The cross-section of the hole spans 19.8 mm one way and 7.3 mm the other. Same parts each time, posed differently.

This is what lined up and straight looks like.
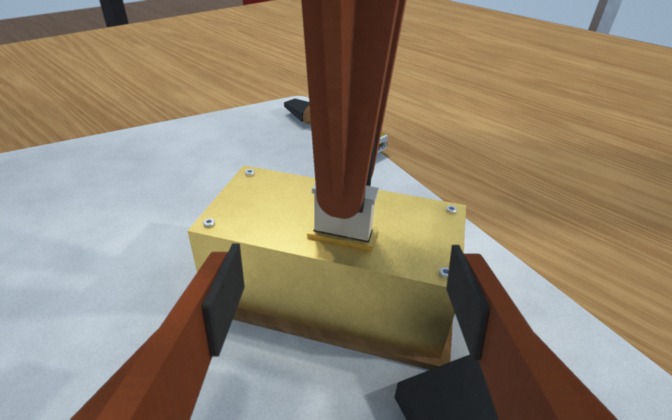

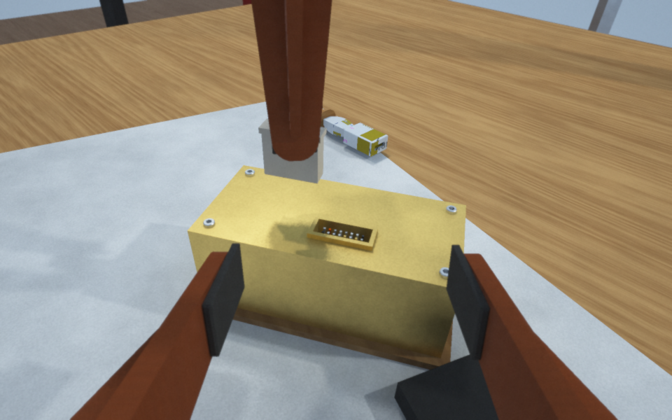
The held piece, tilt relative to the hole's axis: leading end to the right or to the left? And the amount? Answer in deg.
0.0 degrees
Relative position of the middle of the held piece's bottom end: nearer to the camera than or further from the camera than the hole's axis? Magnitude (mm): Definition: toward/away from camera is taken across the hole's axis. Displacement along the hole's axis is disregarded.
Further, 11 mm
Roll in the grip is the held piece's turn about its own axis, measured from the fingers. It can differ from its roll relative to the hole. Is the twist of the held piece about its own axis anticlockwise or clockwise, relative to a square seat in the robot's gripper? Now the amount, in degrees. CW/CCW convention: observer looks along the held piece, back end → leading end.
Clockwise, 23.4 degrees
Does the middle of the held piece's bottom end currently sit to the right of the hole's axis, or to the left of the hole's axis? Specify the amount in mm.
Left, 17 mm
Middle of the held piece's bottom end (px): [293, 174]
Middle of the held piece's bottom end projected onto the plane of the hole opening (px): [295, 210]
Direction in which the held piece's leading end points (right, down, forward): [-0.03, 0.79, 0.61]

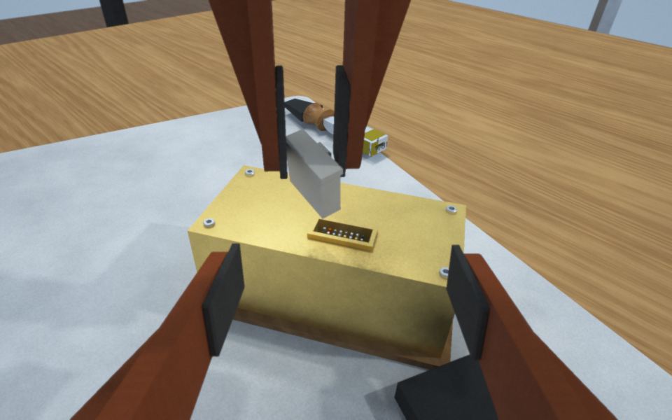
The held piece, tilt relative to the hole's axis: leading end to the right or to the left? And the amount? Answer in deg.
Right, 2.5 degrees
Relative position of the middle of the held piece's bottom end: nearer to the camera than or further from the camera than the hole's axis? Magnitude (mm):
Nearer, 6 mm
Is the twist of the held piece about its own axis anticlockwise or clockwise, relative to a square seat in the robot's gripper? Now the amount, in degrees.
Anticlockwise, 28.4 degrees
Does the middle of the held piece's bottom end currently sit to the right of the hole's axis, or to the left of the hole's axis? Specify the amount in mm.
Left, 10 mm
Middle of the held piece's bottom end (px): [314, 195]
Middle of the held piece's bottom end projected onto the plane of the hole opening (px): [314, 240]
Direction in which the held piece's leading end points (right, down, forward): [0.01, 0.65, 0.76]

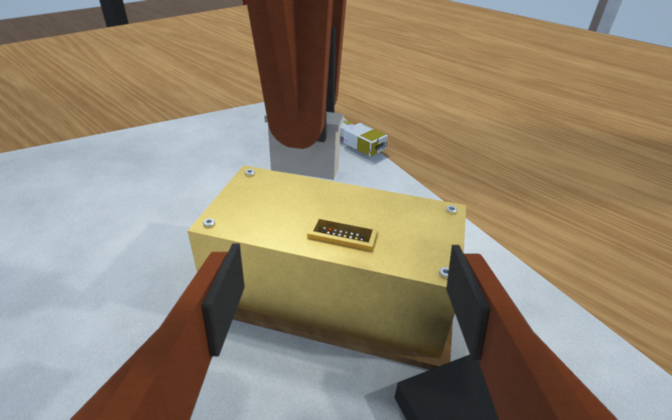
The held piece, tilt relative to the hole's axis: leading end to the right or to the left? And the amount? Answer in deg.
0.0 degrees
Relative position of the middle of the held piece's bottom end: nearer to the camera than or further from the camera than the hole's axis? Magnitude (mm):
Nearer, 5 mm
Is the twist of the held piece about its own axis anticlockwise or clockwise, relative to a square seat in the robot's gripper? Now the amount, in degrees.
0.0 degrees
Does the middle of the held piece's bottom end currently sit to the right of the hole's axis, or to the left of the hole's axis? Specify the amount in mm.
Left, 13 mm
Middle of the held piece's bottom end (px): [305, 170]
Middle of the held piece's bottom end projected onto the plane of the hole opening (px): [305, 239]
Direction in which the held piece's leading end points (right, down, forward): [-0.04, 0.79, 0.61]

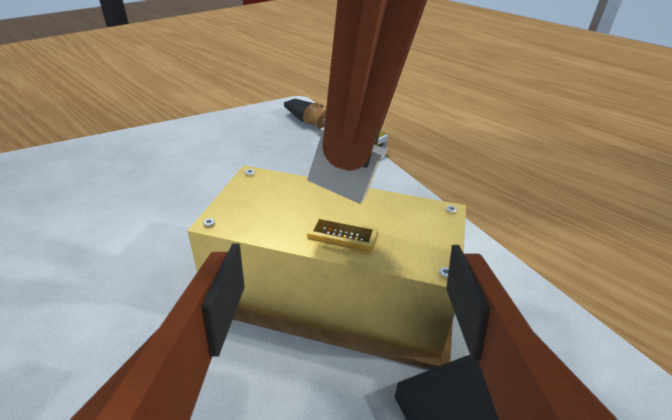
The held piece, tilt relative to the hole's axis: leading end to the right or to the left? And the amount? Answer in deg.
Left, 15.4 degrees
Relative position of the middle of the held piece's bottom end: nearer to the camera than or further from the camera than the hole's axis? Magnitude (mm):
0 mm
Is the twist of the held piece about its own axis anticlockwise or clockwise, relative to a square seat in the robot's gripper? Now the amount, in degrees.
Clockwise, 6.8 degrees
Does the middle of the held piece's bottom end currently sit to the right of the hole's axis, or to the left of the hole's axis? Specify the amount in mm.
Left, 3 mm
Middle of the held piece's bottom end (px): [336, 189]
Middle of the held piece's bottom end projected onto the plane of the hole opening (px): [334, 229]
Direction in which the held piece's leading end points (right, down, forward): [-0.30, 0.84, 0.45]

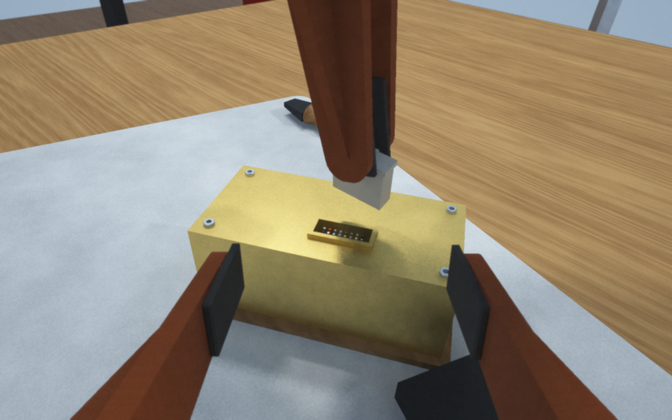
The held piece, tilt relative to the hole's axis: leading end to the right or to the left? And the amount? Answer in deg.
Right, 1.1 degrees
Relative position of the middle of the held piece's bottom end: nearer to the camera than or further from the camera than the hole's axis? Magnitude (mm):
Further, 7 mm
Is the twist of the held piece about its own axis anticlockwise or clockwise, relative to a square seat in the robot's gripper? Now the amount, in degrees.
Clockwise, 8.6 degrees
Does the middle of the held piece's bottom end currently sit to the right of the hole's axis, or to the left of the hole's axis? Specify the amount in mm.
Right, 5 mm
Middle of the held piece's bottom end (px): [360, 193]
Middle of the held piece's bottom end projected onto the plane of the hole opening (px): [358, 219]
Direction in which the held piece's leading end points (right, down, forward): [0.00, 0.67, 0.74]

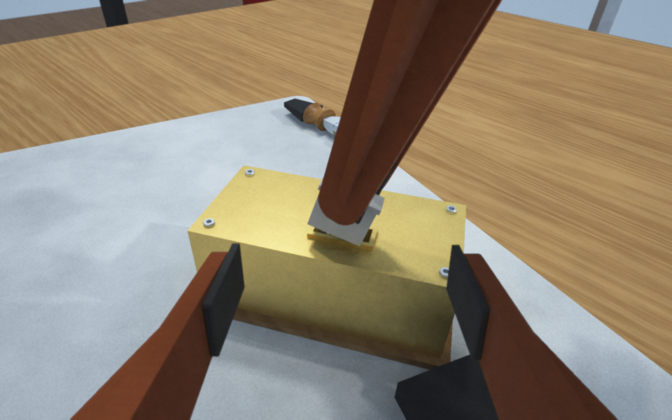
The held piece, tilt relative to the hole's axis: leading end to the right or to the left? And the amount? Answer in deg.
Left, 15.9 degrees
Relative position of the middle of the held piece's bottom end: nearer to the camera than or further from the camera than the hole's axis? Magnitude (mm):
Nearer, 3 mm
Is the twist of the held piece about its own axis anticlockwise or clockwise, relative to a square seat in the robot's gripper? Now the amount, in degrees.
Anticlockwise, 13.4 degrees
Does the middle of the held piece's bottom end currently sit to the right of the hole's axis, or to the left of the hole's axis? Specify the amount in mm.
Left, 3 mm
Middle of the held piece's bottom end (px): [335, 229]
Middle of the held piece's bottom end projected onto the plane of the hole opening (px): [335, 235]
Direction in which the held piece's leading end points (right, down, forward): [-0.30, 0.70, 0.65]

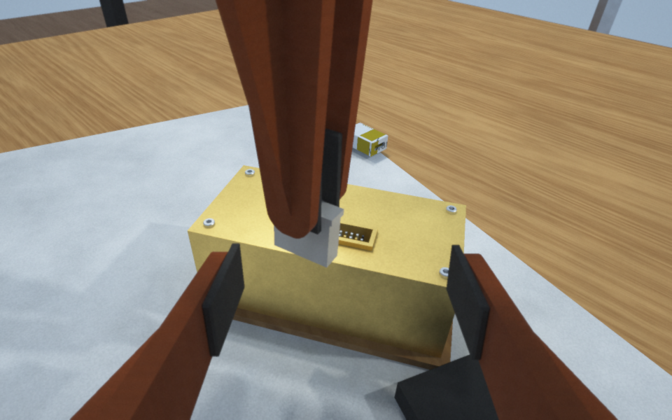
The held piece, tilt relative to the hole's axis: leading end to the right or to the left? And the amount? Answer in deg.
Left, 1.7 degrees
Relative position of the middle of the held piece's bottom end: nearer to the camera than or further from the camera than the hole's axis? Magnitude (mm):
Nearer, 16 mm
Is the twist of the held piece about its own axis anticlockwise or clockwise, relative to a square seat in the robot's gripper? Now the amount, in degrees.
0.0 degrees
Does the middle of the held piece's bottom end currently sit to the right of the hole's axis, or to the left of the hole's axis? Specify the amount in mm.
Left, 12 mm
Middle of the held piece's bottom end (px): [305, 251]
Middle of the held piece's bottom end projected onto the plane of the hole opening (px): [305, 262]
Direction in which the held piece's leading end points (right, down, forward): [-0.06, 0.83, 0.55]
